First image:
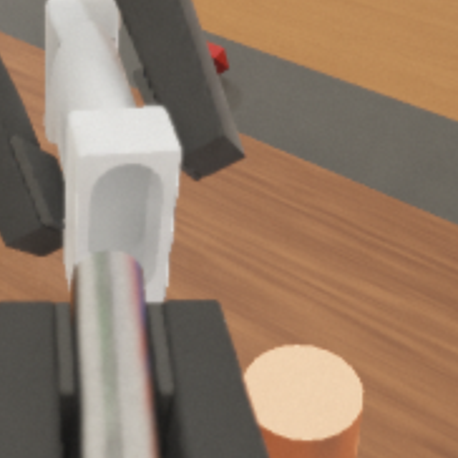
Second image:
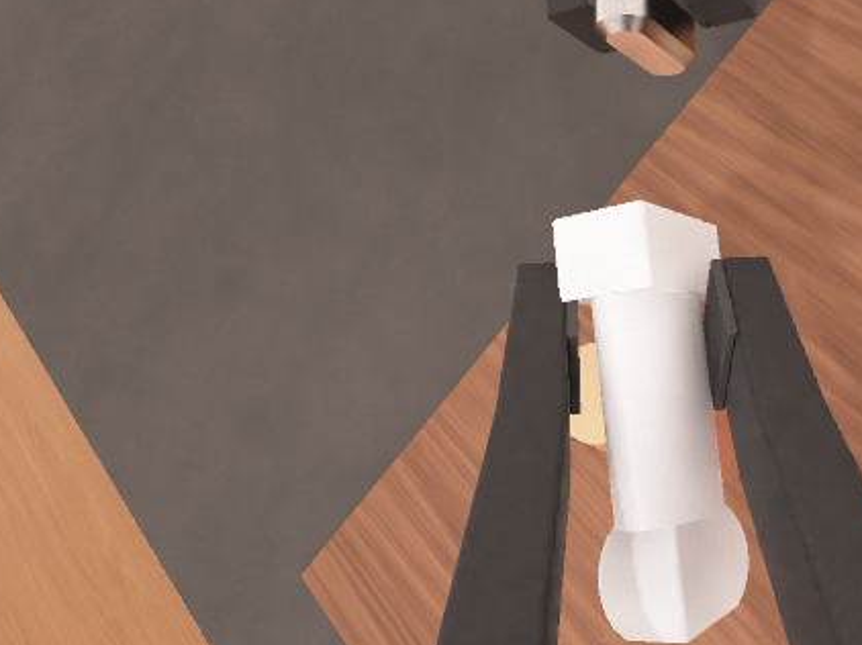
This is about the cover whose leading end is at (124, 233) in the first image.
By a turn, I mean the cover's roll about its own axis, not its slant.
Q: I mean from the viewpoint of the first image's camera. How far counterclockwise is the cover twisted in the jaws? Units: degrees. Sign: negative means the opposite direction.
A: -31
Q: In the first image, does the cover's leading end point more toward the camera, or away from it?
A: toward
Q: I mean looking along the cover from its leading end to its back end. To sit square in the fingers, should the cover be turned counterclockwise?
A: yes
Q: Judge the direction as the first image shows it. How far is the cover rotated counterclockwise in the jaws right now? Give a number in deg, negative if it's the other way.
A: -31
